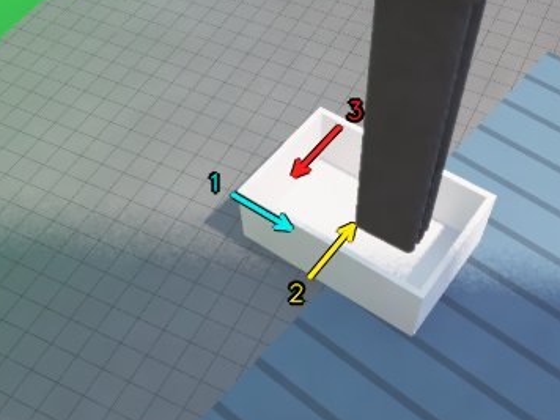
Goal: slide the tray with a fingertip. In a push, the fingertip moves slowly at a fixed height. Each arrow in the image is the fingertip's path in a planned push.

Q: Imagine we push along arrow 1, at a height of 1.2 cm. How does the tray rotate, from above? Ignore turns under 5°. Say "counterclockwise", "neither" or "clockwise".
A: counterclockwise
